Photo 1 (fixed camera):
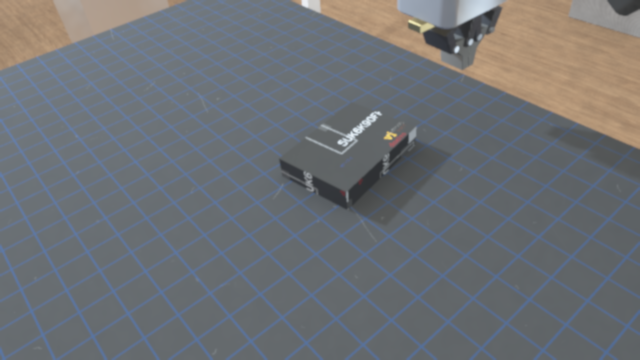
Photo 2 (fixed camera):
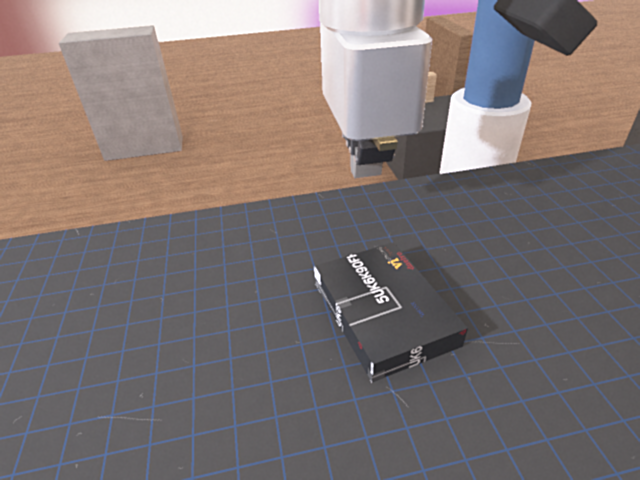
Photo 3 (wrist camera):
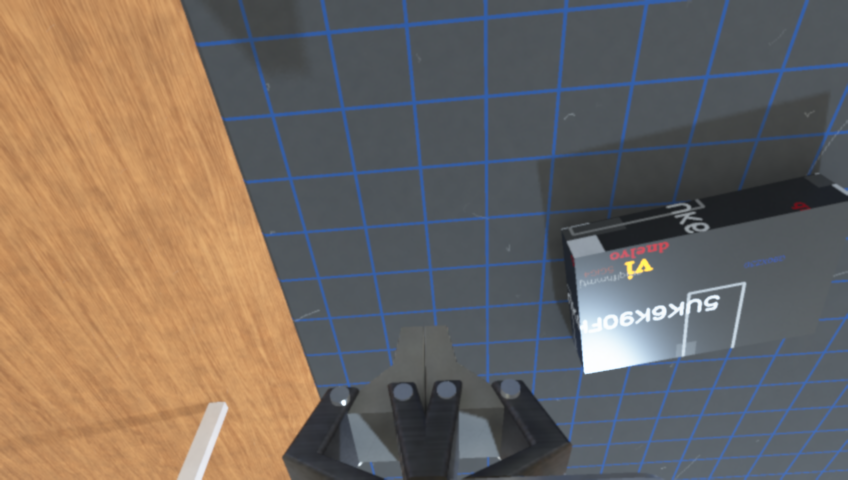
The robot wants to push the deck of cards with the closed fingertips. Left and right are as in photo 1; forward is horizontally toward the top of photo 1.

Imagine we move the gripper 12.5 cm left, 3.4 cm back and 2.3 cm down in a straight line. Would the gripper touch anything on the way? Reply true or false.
false
